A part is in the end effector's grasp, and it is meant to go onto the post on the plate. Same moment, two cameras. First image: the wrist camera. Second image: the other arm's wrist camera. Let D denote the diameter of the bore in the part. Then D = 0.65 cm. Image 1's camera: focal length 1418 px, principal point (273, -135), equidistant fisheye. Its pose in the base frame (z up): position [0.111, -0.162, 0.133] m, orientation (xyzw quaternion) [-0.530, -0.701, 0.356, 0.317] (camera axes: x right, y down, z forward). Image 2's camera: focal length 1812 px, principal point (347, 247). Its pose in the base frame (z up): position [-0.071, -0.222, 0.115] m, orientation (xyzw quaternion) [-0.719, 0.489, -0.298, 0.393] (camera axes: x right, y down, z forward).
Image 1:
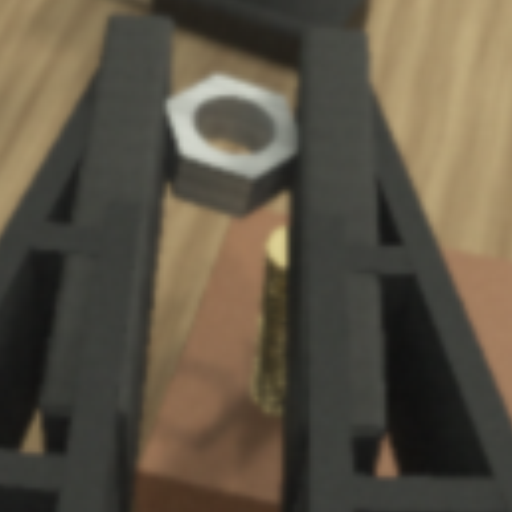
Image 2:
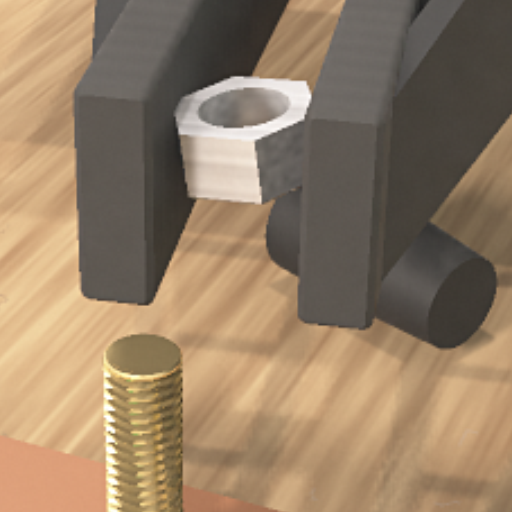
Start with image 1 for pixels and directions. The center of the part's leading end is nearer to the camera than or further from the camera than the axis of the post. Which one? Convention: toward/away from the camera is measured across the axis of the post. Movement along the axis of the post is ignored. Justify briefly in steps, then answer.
Image 1: leading end at (222, 170), post at (299, 247)
Image 2: leading end at (252, 171), post at (142, 354)
Let g be the gap along the axis, d the offset away from image 1's camera, and s the offset to the right in image 1
s ≈ -6.9 mm
In image 1 it looks 5.3 mm out along the axis: 0.67 g + 0.75 d + 0.03 s = 5.3
In image 2 it looks 12.8 mm out along the axis: 0.83 g - 0.54 d + 0.15 s = 12.8
Solving: g = 13.6 mm, d = -4.8 mm
So: Nearer
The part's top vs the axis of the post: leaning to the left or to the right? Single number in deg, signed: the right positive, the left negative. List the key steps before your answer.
Leading end at (222, 170)
10 mm back along its center line: (246, 78)
If it were straight, that would be at (228, 75)
The difference has a component of 18.3 px to the right
At about 13.54 px/mm, that's 18.3 / 13.54 = 1.4 mm
Its top leans asin(1.4 / 10) = 8° that way, so its leading end points to the left
So: 8
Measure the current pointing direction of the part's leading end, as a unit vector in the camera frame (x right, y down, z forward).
[-0.20, 0.82, 0.54]
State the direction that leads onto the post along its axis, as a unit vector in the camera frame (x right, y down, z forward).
[-0.07, 0.84, 0.54]
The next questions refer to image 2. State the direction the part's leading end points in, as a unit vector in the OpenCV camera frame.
[0.09, 0.87, 0.49]
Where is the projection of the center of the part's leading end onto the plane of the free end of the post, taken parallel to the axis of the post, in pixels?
(249, 331)
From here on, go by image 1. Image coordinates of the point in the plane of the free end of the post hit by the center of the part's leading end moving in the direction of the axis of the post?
(215, 281)
